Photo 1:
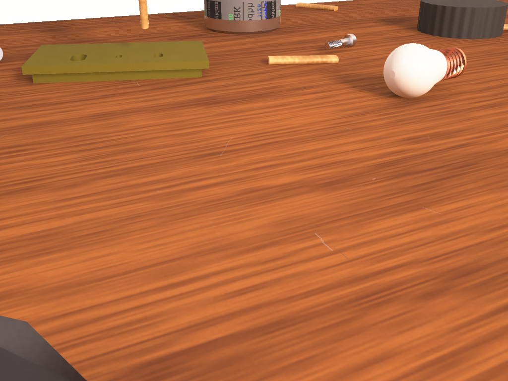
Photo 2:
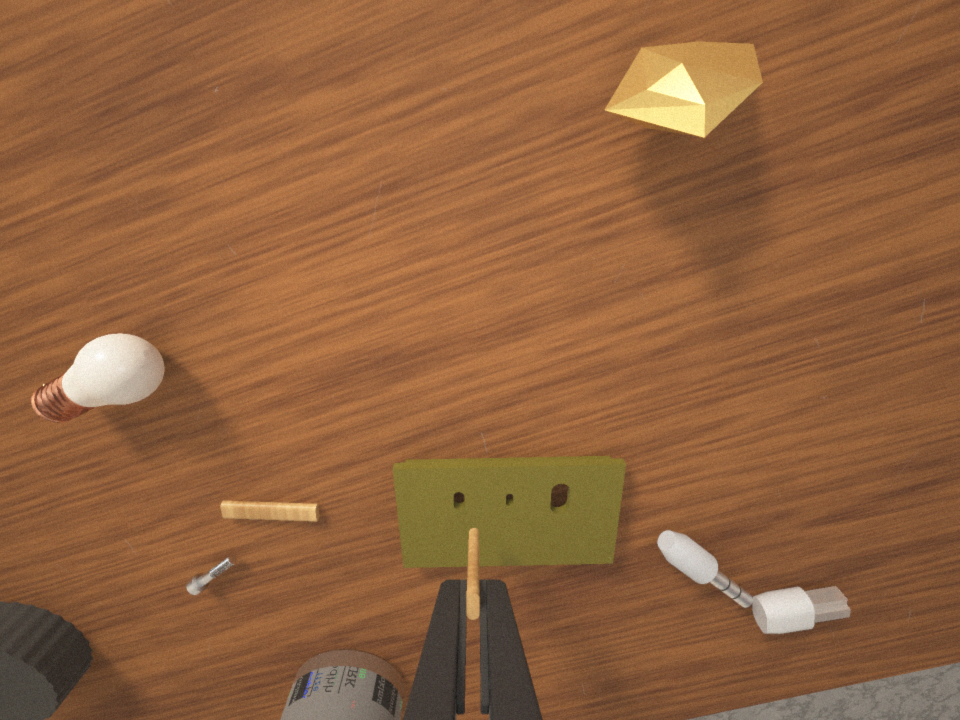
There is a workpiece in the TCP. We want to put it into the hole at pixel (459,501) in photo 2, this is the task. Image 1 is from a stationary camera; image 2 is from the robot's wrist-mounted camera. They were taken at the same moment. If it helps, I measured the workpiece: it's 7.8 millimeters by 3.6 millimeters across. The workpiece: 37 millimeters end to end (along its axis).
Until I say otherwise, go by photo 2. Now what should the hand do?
Tilt the workpiece's back end 17° further from the camera, pivoting on its tip. Move the workpiece 5.8 mm to the left and 4.9 mm nearer to the camera. Then push it straight in.
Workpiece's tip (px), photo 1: (144, 25)
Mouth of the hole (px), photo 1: (158, 55)
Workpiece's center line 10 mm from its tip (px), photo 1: (143, 5)
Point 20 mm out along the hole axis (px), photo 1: (155, 13)
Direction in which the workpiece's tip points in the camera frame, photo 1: [-0.05, 0.73, 0.68]
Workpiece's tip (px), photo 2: (474, 538)
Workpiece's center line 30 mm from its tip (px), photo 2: (473, 590)
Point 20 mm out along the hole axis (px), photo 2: (457, 541)
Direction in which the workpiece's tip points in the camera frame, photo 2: [-0.01, -0.11, 0.99]
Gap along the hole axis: 13.7 mm
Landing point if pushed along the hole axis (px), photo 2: (474, 511)
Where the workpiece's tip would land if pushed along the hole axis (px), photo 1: (147, 53)
